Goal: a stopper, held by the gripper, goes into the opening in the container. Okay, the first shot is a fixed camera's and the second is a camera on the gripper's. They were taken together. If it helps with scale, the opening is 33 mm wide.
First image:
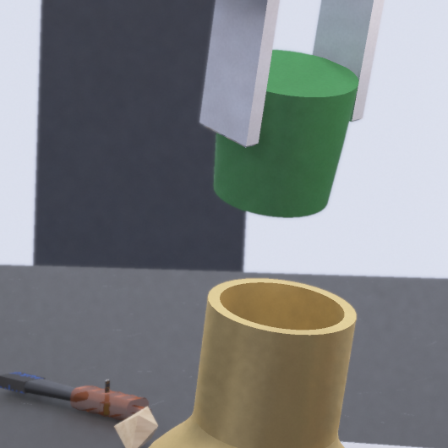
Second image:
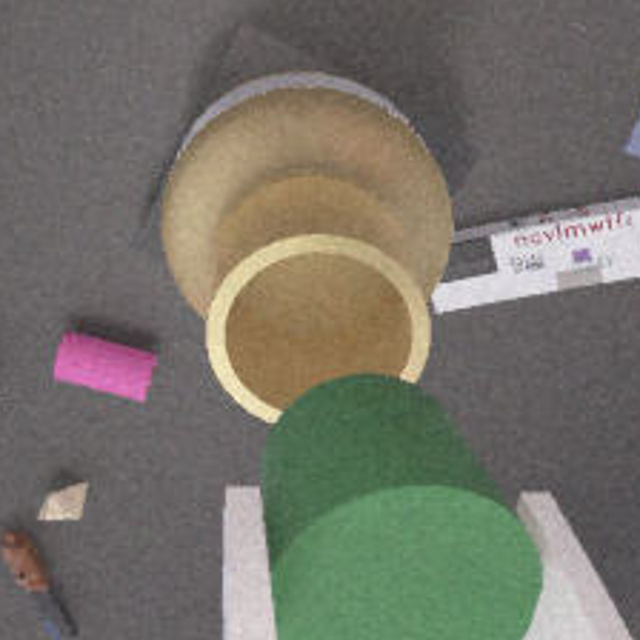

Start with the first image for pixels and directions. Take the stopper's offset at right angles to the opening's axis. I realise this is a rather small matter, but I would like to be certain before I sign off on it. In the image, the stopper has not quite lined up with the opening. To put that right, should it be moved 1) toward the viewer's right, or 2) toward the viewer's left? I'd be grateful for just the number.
1

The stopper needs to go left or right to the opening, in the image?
Right

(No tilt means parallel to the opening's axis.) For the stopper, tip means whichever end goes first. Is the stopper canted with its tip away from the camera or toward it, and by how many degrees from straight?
Tip away from the camera, 7°

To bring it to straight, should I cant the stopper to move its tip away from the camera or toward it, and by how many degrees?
Tip toward the camera, 7°
